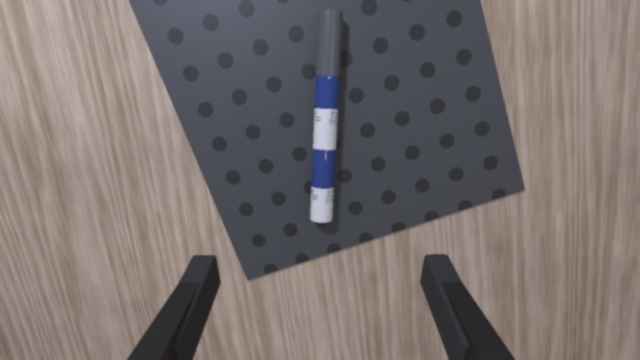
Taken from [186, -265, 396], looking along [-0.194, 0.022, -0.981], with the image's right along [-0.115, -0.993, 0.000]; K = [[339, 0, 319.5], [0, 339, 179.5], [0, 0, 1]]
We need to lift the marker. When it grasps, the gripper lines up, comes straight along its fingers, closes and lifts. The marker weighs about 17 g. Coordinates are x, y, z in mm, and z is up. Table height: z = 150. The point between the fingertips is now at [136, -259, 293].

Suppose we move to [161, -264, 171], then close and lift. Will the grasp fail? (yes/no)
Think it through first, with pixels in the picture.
Open fingertips: [272, 150] and [372, 150]
Their height above the table: 21 mm
Way in: clear.
Between the pads: nothing. They close 4 mm short of it.
Answer: yes

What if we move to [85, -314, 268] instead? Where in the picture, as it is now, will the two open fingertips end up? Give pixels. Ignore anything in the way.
[385, 339] and [541, 339]

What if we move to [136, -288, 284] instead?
[308, 249] and [497, 248]
